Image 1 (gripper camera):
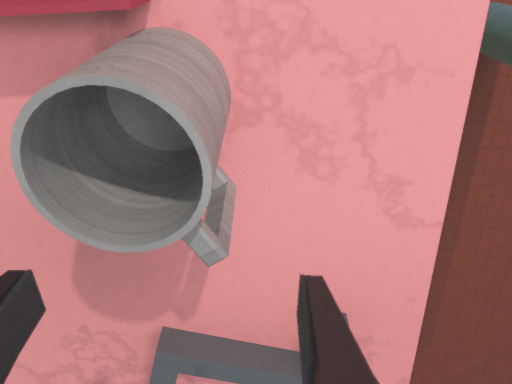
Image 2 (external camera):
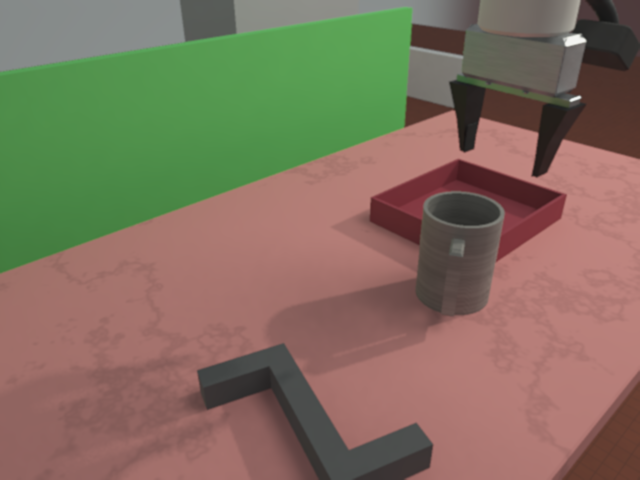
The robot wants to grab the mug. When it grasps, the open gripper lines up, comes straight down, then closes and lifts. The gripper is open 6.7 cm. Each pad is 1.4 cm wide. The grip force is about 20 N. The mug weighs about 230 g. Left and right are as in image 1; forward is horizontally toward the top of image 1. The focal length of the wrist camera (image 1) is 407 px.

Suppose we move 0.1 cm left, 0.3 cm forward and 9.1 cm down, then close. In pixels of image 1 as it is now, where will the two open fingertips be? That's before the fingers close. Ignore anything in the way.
(132, 140) and (280, 142)

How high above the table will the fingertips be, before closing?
6.8 cm

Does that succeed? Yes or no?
Yes
